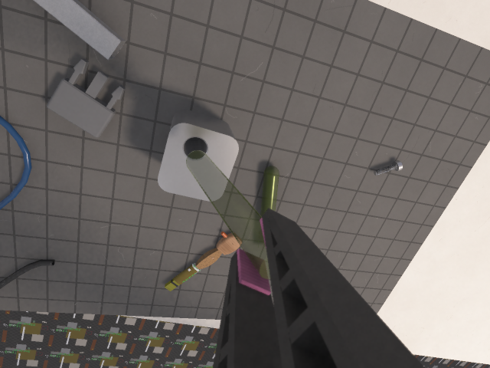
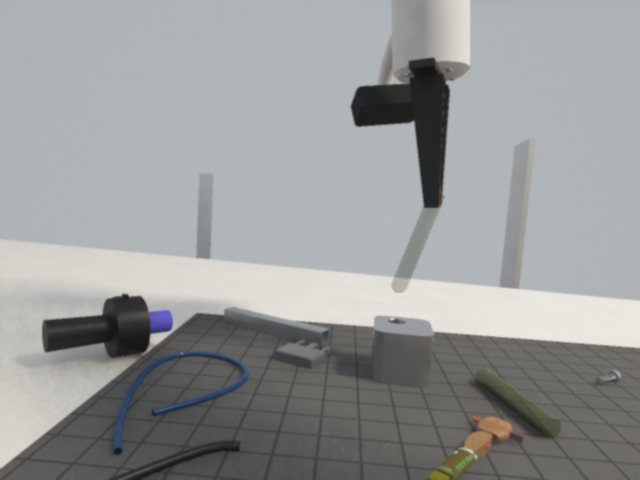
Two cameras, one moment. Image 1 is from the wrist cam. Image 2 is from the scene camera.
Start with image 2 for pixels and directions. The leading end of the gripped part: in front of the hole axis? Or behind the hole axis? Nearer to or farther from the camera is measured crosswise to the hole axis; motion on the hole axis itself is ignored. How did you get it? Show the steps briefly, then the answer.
Image 2: leading end at [396, 292], hole at [396, 321]
Image 1: leading end at [194, 157], hole at [195, 148]
Let g be the gap along the axis, d the offset away from image 2's camera, and s the offset to the right in image 2
s ≈ -1.9 mm
In image 2 it looks 23.9 mm out along the axis: 0.97 g + 0.26 d = 23.9
In image 1 it looks 5.0 mm out along the axis: 0.33 g - 0.88 d + 0.33 s = 5.0
Solving: g = 23.9 mm, d = 2.6 mm
Answer: Behind

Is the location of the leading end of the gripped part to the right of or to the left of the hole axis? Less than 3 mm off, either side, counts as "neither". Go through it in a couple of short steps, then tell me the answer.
Leading end at [396, 292], hole at [396, 321]
Gap along the axis ≈ 24.0 mm
Pushed straight in, it lands at [394, 319]
Its miss has a component of 2.3 px to the left
Scale that way ≈ 1.19 px/mm
Offset = 2.3 / 1.19 = 1.9 mm
Answer: neither

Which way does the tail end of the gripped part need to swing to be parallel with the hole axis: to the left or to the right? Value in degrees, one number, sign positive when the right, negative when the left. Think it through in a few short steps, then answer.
Leading end at [396, 292]
50 mm back along its center line: [419, 237]
If it were straight, that would be at [401, 233]
The difference has a component of 18.0 px to the right
At about 1.22 px/mm, that's 18.0 / 1.22 = 14.8 mm
Its tail end leans asin(14.8 / 50) = 17° that way, so its leading end points to the left
Answer: -17
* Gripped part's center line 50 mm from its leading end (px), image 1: [229, 202]
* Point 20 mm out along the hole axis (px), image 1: [195, 160]
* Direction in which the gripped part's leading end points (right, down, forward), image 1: [-0.44, -0.46, 0.77]
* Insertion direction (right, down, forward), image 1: [-0.16, -0.43, 0.89]
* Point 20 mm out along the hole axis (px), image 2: [398, 297]
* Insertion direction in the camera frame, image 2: [-0.07, 0.99, 0.11]
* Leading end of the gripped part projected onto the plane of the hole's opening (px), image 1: [193, 144]
